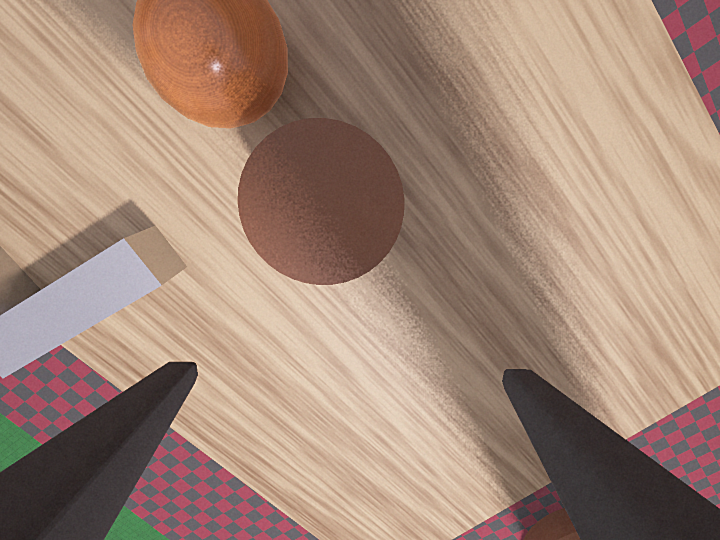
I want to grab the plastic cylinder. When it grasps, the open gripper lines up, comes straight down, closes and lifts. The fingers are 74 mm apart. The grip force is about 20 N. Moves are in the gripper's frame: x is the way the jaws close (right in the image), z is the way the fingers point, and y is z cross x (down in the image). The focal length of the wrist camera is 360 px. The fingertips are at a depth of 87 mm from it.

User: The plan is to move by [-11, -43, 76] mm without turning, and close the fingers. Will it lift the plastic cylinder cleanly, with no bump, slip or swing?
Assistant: Yes.

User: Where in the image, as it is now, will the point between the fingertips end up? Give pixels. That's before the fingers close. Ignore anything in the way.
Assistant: [329, 168]
